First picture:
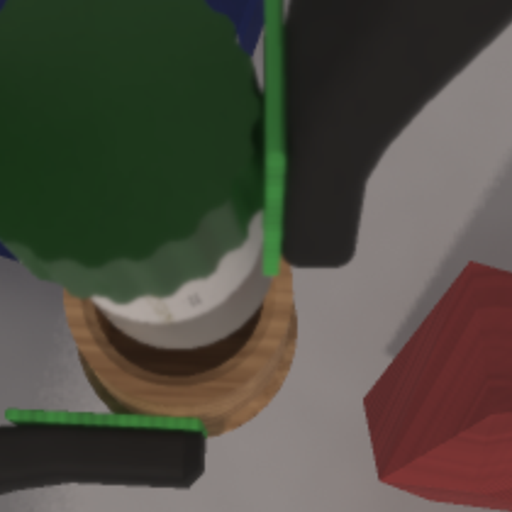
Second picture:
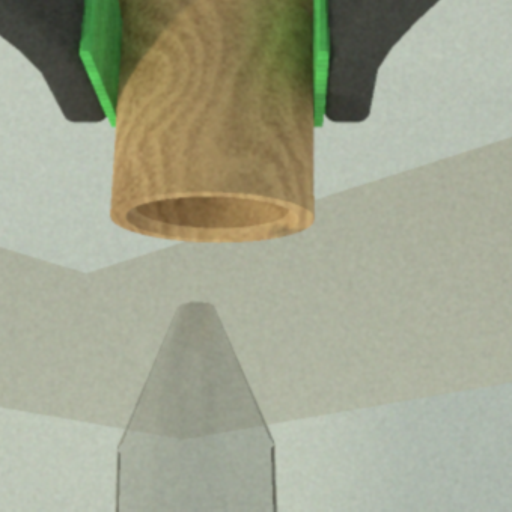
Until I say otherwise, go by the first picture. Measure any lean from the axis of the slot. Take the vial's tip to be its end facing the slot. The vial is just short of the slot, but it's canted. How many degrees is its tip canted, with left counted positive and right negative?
-6°
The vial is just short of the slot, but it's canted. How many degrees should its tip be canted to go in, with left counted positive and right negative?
+6°
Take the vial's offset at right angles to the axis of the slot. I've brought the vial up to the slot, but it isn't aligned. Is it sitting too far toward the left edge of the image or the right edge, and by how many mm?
The right edge, 3.2 mm
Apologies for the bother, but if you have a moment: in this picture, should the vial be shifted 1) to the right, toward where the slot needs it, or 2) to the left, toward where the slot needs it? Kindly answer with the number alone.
2
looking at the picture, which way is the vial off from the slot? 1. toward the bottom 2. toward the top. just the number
1
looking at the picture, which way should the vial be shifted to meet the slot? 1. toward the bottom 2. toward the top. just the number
2
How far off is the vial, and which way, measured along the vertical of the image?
2.4 mm toward the bottom
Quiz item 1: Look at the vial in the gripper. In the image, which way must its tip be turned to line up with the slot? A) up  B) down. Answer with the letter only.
A
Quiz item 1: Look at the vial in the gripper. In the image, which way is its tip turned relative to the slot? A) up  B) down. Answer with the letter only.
B
